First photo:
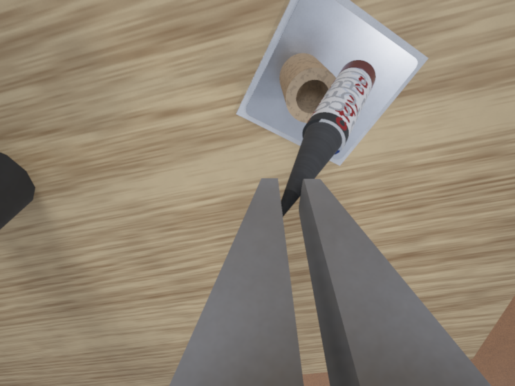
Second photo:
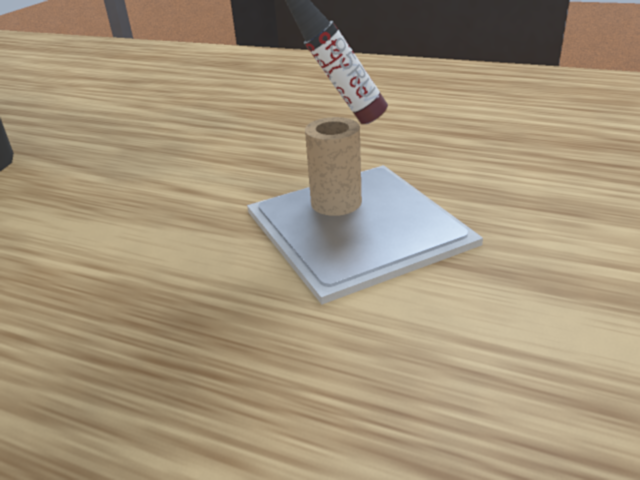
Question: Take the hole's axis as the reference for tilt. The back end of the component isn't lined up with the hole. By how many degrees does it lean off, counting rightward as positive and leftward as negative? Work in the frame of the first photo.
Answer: -28°
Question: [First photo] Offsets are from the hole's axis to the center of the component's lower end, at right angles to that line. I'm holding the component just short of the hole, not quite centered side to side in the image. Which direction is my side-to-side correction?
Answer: Leftward.
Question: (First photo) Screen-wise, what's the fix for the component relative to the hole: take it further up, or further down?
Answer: Take it further down on the screen.
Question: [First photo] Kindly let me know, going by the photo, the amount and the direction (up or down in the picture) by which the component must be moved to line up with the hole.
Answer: Down, 12.5 mm
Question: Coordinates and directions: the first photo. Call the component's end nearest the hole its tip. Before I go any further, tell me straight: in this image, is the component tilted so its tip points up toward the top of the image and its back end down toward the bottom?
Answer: Yes
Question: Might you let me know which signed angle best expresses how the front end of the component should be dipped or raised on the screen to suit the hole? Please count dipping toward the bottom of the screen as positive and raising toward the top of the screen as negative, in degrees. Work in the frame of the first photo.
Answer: +15°
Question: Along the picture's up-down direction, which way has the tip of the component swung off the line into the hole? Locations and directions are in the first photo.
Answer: Upward
